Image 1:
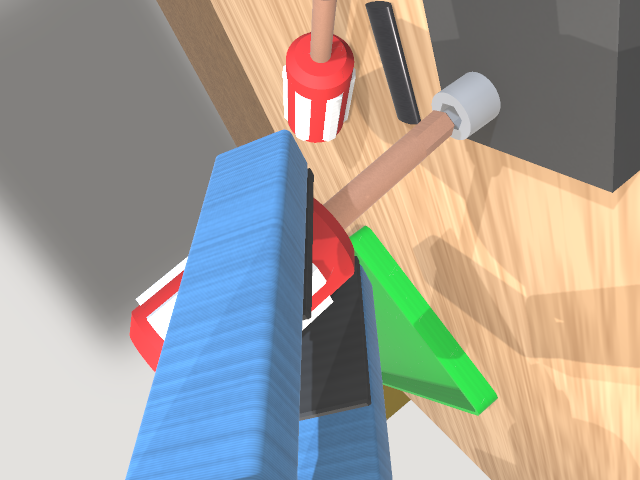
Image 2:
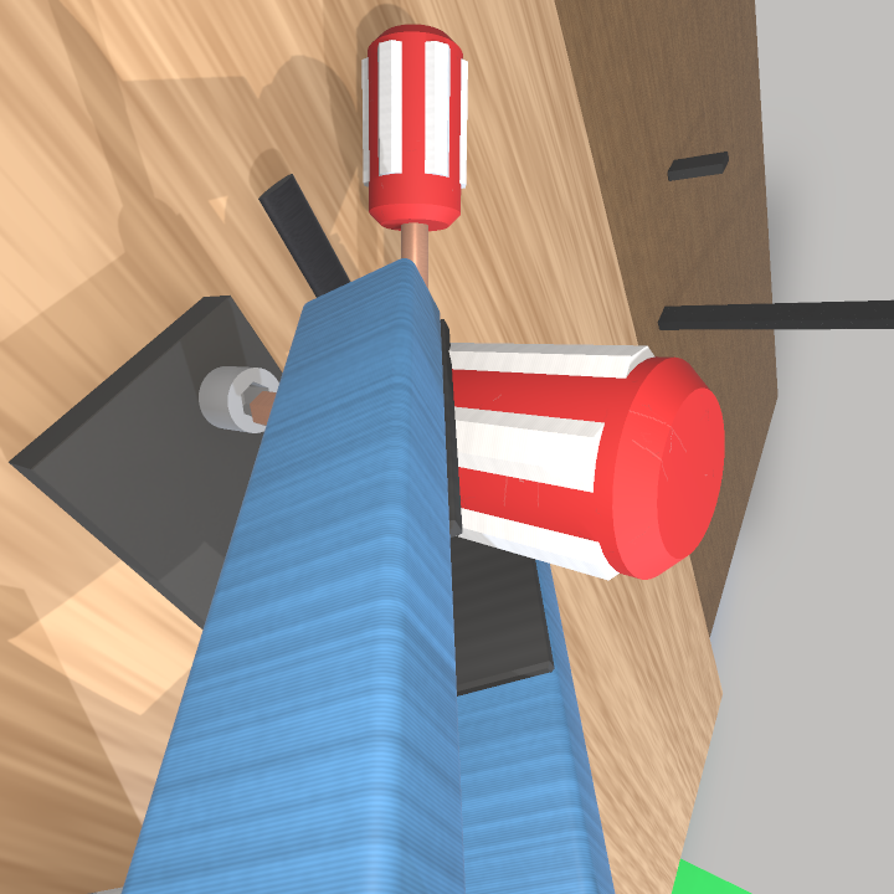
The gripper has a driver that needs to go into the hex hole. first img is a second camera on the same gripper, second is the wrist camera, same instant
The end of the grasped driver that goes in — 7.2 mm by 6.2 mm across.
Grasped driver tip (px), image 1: (444, 121)
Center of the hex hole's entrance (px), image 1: (450, 116)
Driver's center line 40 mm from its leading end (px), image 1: (319, 229)
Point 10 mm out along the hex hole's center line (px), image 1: (419, 138)
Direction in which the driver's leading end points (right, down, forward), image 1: [0.73, -0.64, 0.24]
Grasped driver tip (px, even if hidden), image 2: (264, 408)
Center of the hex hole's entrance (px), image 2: (256, 400)
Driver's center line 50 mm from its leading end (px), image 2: (460, 438)
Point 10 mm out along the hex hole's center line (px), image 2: (289, 404)
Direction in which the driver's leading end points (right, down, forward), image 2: [-0.74, -0.12, 0.66]
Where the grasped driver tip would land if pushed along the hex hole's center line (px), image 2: (255, 407)
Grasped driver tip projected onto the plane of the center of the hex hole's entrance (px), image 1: (453, 114)
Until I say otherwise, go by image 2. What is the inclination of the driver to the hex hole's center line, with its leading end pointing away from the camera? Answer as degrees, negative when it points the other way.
5.4
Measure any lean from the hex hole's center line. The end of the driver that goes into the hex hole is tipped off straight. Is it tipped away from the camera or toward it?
away
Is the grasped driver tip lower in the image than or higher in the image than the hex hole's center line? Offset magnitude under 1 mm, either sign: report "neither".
Lower
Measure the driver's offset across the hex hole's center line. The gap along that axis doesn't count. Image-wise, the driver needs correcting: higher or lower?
Higher
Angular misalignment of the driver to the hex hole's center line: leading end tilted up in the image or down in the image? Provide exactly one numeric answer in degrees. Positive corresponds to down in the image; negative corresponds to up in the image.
-1.1
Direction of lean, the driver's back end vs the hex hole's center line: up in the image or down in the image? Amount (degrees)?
Down, 1.1°
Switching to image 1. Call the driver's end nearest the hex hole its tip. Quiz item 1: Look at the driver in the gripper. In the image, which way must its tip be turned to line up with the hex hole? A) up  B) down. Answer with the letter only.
B
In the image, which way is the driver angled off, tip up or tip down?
Tip up
